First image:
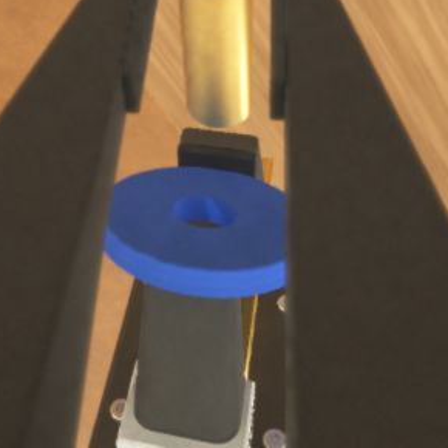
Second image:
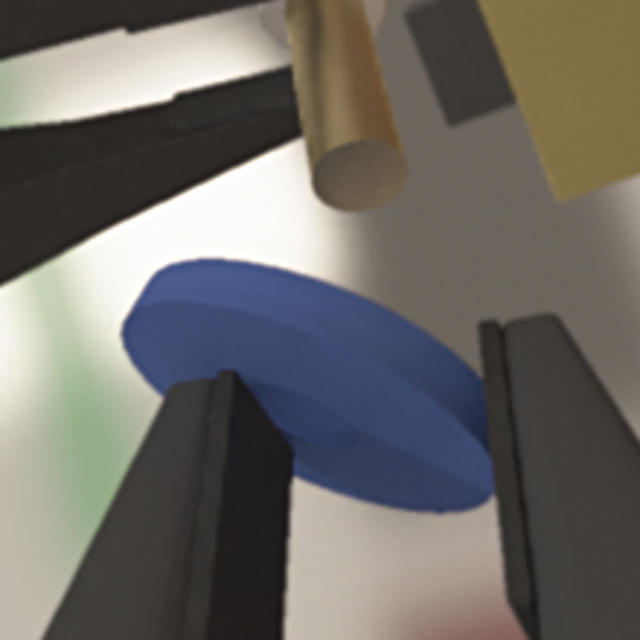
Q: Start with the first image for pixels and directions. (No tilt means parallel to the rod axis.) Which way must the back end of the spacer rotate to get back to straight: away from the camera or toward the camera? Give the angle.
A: Away from the camera, 31°

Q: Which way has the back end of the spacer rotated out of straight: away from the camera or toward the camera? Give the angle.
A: Toward the camera, 31°

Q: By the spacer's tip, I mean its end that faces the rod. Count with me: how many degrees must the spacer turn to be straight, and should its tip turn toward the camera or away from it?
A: 31 degrees, toward the camera.

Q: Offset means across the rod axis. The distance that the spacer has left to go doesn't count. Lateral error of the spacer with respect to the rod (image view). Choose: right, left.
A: Left

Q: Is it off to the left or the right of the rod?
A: left

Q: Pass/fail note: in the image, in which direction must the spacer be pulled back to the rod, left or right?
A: Right

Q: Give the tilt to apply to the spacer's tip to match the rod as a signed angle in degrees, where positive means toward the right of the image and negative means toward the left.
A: -7°

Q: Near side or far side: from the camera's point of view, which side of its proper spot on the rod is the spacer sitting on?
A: Near side

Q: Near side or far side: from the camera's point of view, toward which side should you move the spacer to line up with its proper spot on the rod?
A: Far side

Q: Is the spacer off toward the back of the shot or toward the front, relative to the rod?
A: Toward the front
